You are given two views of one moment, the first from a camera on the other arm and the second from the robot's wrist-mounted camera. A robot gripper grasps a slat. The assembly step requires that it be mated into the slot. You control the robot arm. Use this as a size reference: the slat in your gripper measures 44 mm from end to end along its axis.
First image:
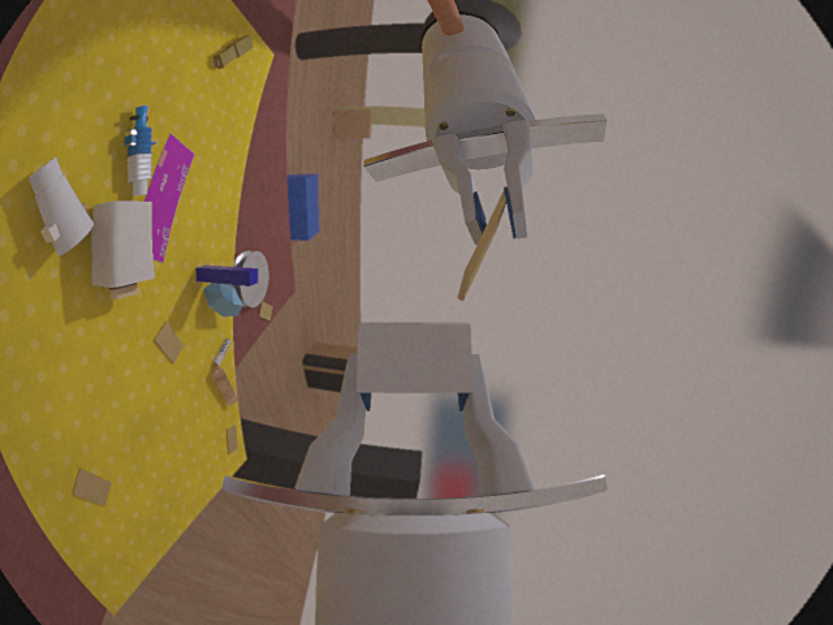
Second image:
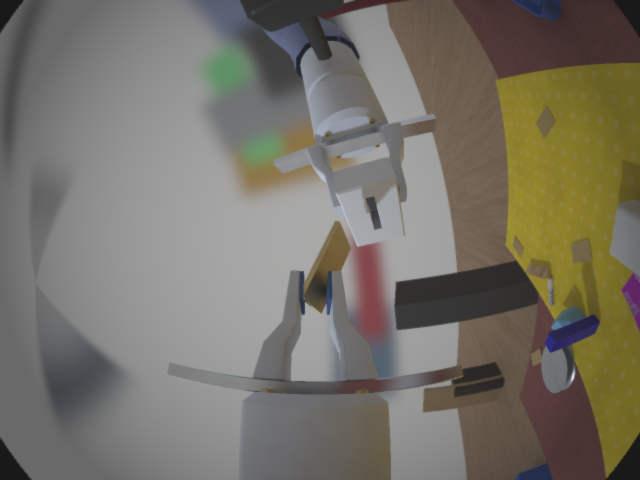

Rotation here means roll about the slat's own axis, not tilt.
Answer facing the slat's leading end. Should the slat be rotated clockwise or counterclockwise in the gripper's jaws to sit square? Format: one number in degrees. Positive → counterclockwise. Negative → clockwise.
21
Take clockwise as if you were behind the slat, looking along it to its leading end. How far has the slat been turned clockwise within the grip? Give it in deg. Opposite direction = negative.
-21
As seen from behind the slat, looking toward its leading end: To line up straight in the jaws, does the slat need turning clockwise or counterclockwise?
Clockwise
